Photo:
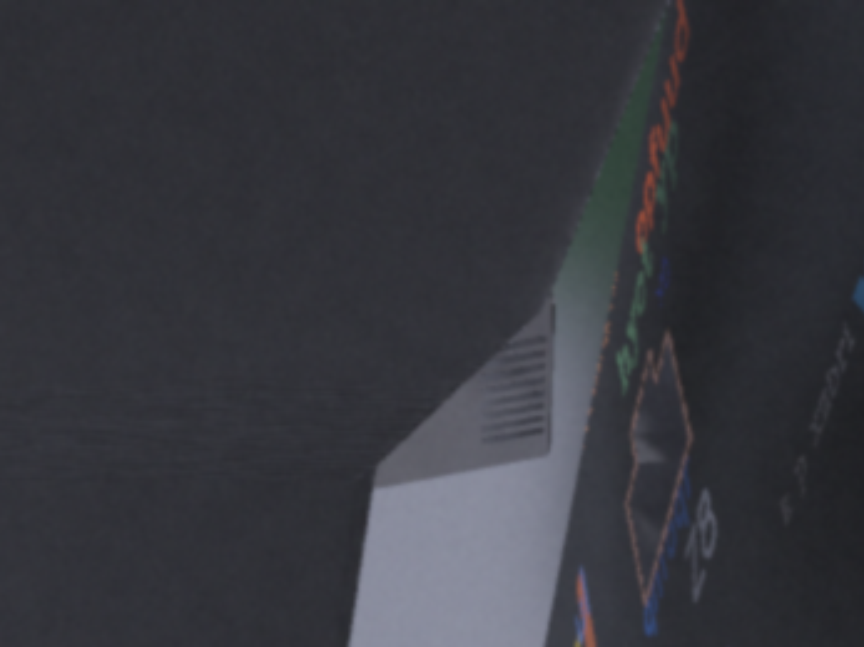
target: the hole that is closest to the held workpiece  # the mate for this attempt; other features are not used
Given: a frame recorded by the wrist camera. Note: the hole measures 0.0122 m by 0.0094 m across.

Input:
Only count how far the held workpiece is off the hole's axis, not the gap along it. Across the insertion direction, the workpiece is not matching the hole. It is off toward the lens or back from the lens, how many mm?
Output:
Back from the lens, 4 mm.
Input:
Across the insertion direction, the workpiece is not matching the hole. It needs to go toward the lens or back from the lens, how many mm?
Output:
Toward the lens, 4 mm.
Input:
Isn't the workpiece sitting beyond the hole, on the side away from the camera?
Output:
Yes
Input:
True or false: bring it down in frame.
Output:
True
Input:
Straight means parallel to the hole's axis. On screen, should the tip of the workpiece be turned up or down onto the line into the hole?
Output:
down
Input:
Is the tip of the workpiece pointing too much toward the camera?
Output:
Yes
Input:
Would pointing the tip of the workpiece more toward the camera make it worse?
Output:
Yes
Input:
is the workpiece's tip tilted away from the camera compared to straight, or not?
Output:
no
